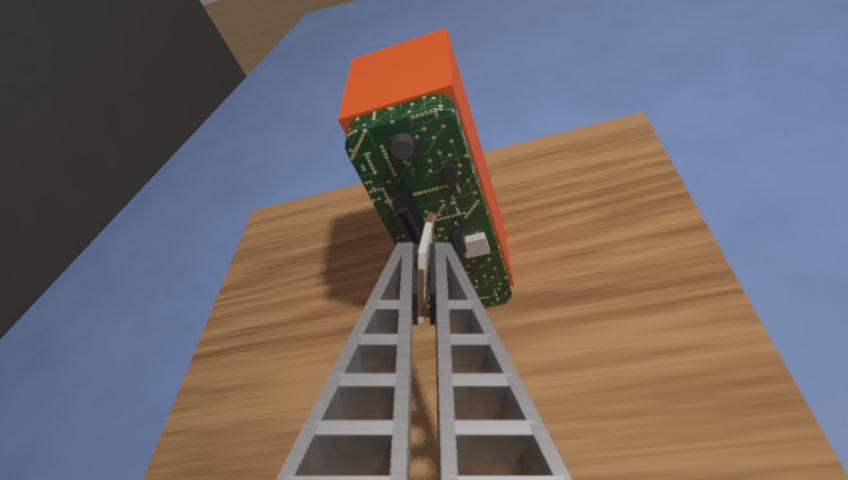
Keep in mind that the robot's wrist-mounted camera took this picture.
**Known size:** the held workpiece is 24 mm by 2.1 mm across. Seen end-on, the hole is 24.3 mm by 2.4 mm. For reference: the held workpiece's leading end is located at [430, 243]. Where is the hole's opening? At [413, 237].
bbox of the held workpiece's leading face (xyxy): [427, 211, 434, 274]
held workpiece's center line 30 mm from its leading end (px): [422, 285]
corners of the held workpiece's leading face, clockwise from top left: [428, 211], [434, 212], [432, 274], [427, 273]
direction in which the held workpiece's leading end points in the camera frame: [0.10, -0.41, 0.91]
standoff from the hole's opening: 0.0057 m
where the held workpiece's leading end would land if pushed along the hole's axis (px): [430, 232]
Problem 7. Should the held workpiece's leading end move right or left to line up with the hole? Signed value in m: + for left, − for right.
0.0063
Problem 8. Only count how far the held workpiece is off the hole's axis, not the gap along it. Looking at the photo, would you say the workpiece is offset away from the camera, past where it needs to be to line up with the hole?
No
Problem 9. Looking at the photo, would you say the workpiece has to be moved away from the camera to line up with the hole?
Yes
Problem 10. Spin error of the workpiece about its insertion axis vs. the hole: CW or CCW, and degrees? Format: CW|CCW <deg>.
CW 18
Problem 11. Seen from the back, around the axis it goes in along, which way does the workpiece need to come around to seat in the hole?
Counterclockwise
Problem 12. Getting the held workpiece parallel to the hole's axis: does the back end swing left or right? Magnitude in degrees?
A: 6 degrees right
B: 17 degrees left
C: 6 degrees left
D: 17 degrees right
A
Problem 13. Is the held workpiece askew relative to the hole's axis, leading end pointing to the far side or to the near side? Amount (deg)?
far side, 20 degrees
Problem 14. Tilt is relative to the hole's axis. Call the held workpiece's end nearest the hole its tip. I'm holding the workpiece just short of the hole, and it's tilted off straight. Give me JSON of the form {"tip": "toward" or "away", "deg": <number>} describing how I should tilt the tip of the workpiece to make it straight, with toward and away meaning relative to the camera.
{"tip": "toward", "deg": 20}
